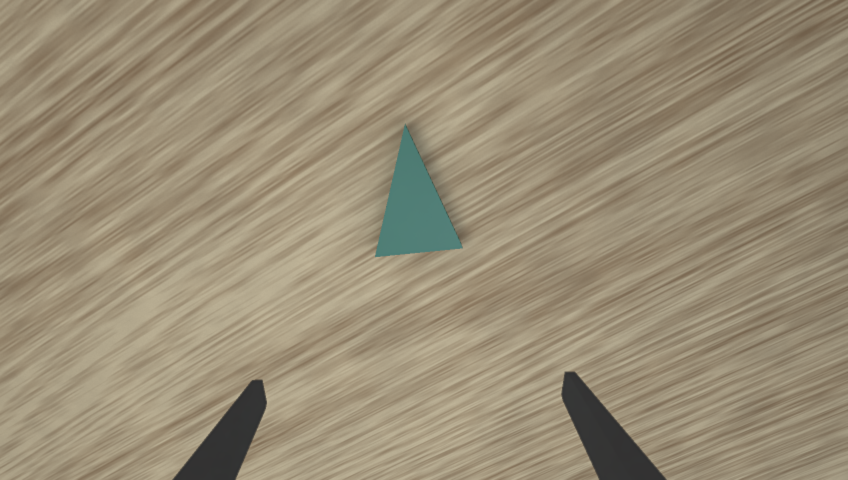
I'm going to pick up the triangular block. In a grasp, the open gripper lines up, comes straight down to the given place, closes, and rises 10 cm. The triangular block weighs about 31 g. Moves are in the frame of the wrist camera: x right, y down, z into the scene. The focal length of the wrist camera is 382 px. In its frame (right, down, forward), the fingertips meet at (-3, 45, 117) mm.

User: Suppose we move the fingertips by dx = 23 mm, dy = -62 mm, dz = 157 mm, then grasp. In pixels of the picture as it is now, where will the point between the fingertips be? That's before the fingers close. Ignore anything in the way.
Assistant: (452, 215)

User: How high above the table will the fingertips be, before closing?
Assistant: 4 mm

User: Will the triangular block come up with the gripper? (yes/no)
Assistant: no

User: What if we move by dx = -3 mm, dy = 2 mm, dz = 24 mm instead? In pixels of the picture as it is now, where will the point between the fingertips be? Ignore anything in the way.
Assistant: (410, 367)

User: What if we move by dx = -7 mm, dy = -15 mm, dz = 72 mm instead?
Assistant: (405, 300)
